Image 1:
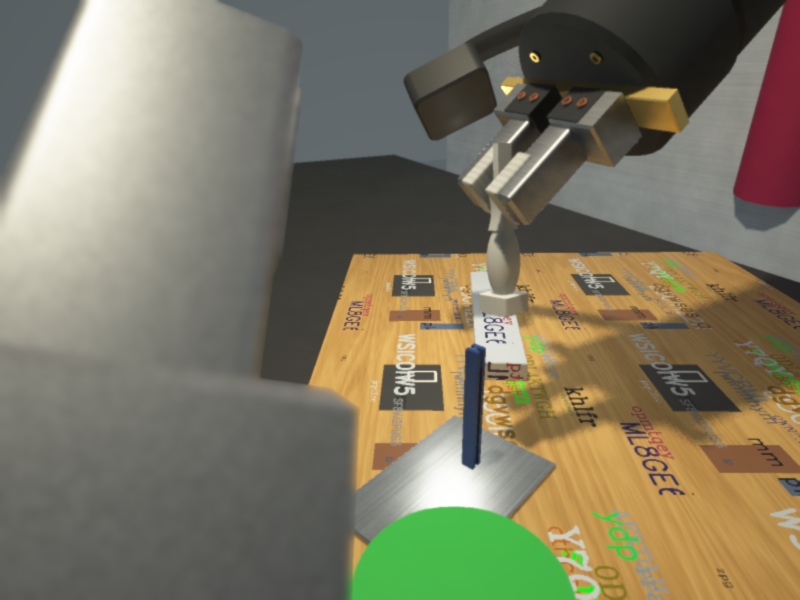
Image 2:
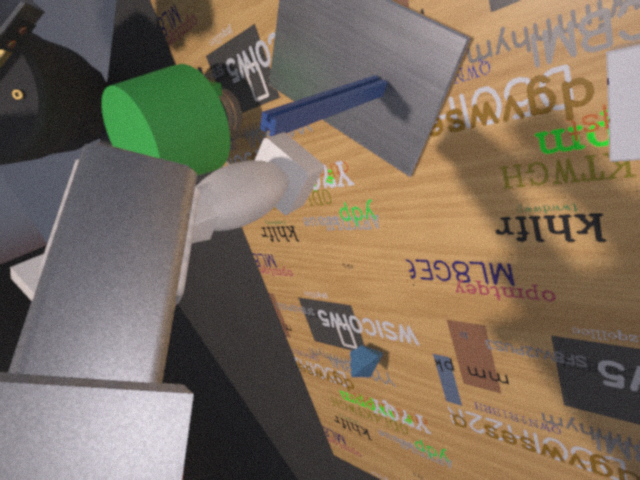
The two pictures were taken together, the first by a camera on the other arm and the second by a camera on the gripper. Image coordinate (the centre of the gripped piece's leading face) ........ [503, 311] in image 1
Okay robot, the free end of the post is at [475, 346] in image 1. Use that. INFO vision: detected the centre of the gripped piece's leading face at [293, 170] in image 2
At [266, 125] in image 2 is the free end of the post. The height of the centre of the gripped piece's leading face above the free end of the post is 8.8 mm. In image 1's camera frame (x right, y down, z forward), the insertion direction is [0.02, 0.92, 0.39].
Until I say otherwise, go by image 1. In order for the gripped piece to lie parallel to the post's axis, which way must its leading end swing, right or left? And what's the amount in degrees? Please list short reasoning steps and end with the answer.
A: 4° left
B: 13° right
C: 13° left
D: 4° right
Leading end at [503, 311]
50 mm back along its center line: [502, 194]
If it were straight, that would be at [511, 197]
The difference has a component of 8.2 px left
At about 2.5 px/mm, that's 8.2 / 2.5 = 3.3 mm
Its rear end leans asin(3.3 / 50) = 4° that way, so its leading end points right
Answer: A
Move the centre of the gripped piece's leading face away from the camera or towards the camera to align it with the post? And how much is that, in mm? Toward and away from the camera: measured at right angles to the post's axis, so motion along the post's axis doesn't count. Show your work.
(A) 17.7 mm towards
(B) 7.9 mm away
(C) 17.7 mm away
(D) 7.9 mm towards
Image 1: leading end at [503, 311], post at [475, 346]
Image 2: leading end at [293, 170], post at [266, 125]
Let g be the gap along the axis, d the offset away from image 1's camera, and s the offset to the right in image 1
s ≈ 10.9 mm
In image 1 it looks 16.0 mm out along the axis: 0.88 g + 0.48 d - 0.01 s = 16.0
In image 2 it looks -3.0 mm out along the axis: 0.78 g - 0.61 d + 0.1 s = -3.0
Solving: g = 8.6 mm, d = 17.7 mm
Answer: A
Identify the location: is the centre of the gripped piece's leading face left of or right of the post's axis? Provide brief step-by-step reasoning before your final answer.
Leading end at [503, 311], post at [475, 346]
Gap along the axis ≈ 8.8 mm
Pushed straight on, it lands at [502, 329]
Its miss has a component of 25.9 px right
Scale that way ≈ 2.37 px/mm
Offset = 25.9 / 2.37 = 10.9 mm
Answer: right
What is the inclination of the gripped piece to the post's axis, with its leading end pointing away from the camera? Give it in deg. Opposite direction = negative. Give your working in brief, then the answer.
If it were straight, the gripped piece would be seen about 65° from end-on
It's seen about 76° from end-on
Its rear end leans 76 - 65 = 11° away from the camera, so its leading end points towards the camera
Answer: -11
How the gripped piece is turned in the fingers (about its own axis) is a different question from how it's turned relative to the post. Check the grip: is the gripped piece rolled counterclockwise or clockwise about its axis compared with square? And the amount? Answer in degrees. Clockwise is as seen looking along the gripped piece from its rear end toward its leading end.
counterclockwise, 12°
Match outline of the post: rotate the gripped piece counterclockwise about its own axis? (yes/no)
yes
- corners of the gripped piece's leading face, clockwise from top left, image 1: [478, 311], [502, 305], [529, 310], [505, 317]
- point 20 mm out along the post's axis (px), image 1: [477, 302]
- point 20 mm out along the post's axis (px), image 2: [213, 144]
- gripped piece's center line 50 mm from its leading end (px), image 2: [141, 238]
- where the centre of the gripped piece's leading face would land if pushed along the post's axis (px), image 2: [314, 160]
